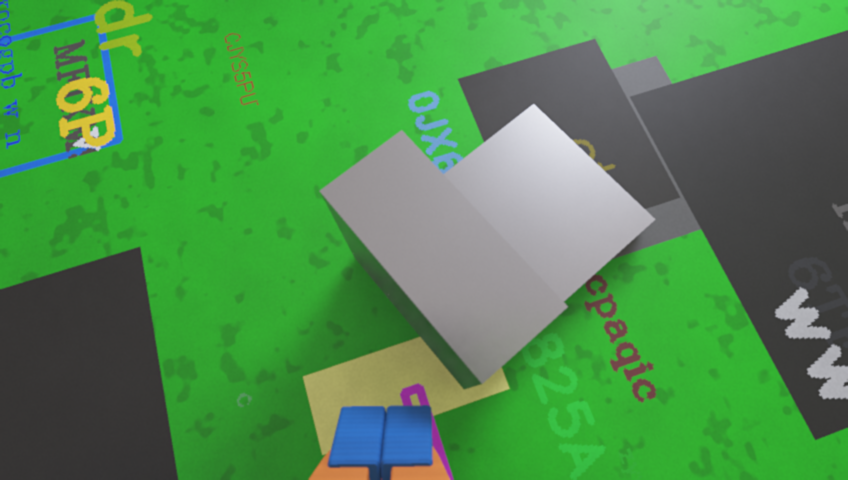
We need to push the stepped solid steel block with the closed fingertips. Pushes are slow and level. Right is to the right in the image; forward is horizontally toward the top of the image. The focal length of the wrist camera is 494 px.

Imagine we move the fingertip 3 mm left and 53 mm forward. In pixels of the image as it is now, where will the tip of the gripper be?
[378, 207]

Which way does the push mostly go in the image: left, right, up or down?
up

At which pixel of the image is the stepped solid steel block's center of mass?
[469, 254]

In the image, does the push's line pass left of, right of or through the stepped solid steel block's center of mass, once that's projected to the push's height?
Left of it

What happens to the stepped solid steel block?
It slides, and turns clockwise by about 20° (seen from above).
